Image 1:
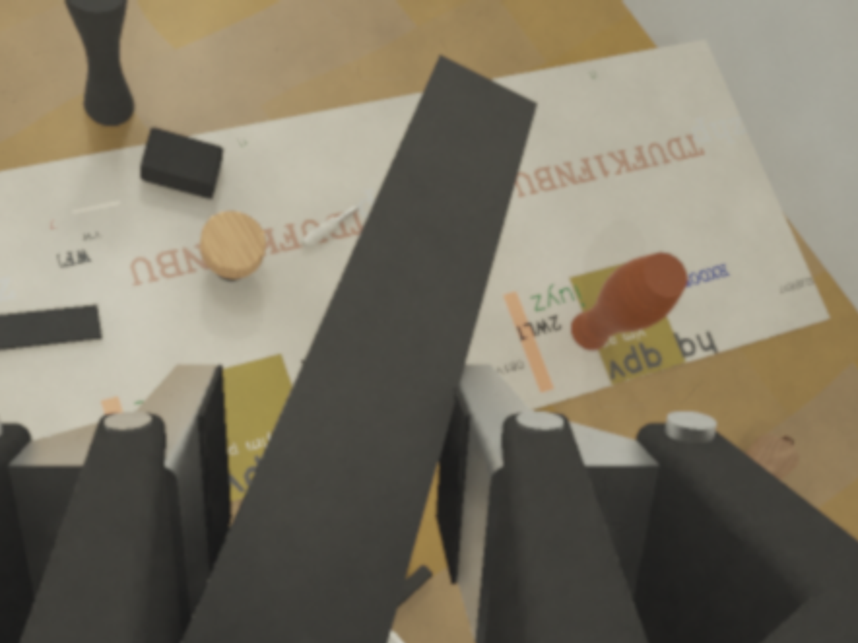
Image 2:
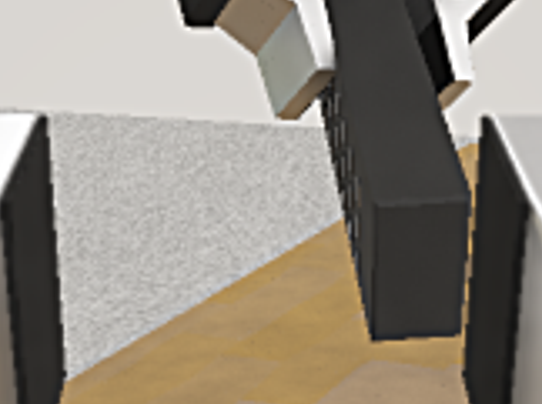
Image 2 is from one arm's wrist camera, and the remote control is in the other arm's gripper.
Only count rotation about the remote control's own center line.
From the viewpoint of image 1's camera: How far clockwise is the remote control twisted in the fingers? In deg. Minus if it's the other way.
18.2
